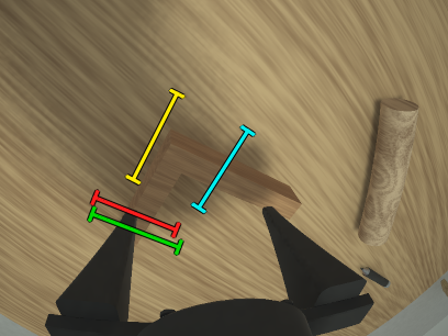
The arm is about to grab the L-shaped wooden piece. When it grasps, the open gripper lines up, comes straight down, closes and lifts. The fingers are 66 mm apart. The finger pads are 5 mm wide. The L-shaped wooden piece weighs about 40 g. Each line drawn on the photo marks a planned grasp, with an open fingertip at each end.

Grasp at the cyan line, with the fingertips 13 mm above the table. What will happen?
It's held firmly, and lifts cleanly.
